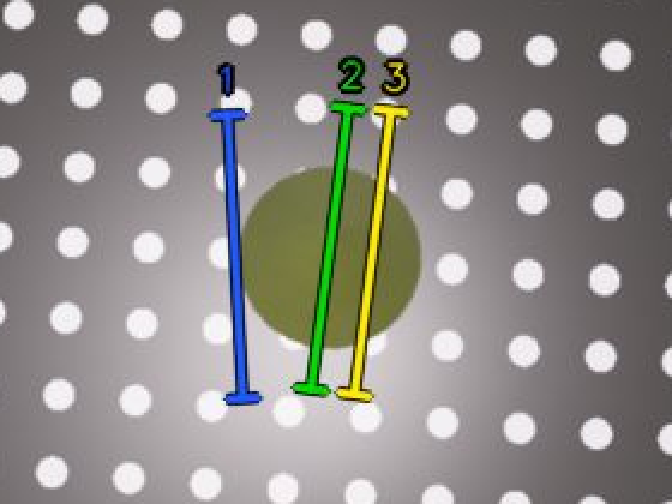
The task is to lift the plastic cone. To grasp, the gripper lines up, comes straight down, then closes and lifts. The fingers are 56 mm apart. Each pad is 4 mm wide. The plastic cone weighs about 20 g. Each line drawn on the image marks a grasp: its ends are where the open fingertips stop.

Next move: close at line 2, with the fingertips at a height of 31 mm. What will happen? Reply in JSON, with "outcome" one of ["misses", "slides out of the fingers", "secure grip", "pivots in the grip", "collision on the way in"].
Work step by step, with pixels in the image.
Open fingertips: (311, 389) and (348, 108)
Way in: clear.
The fingers overlap it by 19 mm from their tips.
Width at the pads: 16 mm
Once gripped, the pads press on it about 20° from head-on.
Weight: about 20 g
Center of mass: (329, 252), 0 mm horizontally from the middle of where it's gripped
The pads can hold that.
Answer: {"outcome": "secure grip"}
